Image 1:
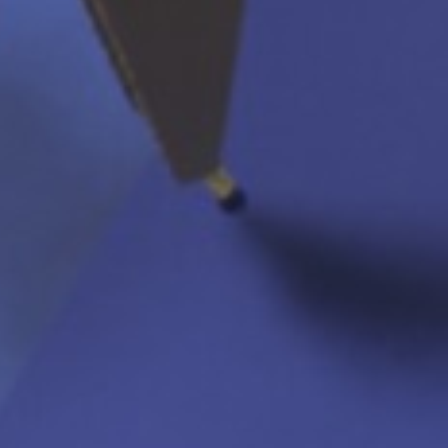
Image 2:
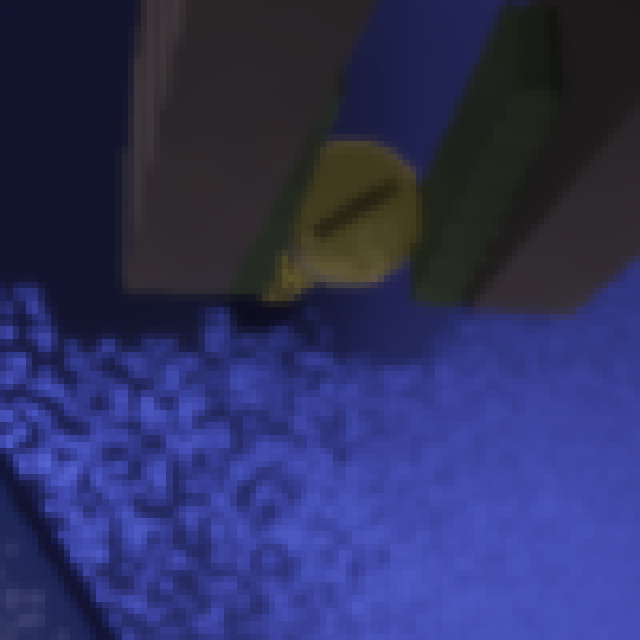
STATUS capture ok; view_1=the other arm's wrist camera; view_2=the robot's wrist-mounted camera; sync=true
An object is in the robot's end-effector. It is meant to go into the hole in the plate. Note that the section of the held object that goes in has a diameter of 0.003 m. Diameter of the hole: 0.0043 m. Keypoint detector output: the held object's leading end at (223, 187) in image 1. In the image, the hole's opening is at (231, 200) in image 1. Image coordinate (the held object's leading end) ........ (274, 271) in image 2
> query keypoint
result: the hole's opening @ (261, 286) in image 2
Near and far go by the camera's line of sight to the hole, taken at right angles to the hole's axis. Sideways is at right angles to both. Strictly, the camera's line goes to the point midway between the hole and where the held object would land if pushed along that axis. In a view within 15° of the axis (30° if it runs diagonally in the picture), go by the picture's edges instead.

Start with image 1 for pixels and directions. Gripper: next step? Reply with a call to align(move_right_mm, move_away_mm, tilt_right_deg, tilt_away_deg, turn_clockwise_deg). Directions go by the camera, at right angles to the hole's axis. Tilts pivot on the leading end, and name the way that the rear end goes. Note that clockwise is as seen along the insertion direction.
align(-0.2, 0.0, 0, 0, 0)
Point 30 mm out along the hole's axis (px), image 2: (370, 200)
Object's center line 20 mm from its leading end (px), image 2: (347, 215)
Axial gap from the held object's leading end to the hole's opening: 4.3 mm
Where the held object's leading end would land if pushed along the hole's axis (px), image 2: (261, 282)
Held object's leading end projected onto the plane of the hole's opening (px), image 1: (233, 199)
